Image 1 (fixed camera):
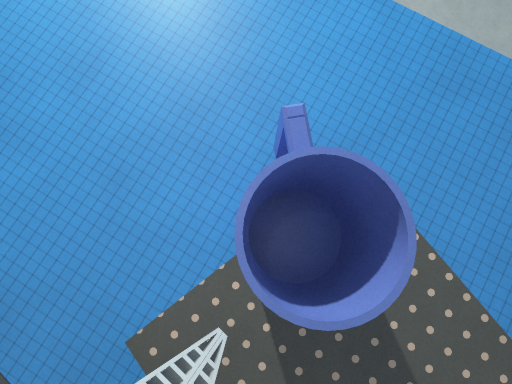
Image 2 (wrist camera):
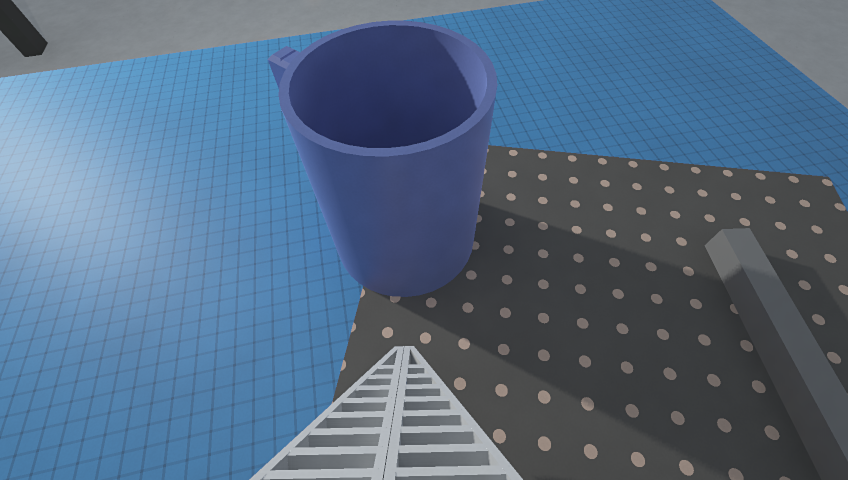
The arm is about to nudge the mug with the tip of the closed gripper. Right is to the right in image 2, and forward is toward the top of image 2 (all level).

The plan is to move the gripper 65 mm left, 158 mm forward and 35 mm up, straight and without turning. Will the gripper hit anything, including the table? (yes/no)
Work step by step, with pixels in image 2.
Path of the gripper's tip: [404, 360] to [287, 44]
Height above the table: 32 mm to 67 mm
After 43 mm, a finger hits the mug at [375, 247].
Answer: yes
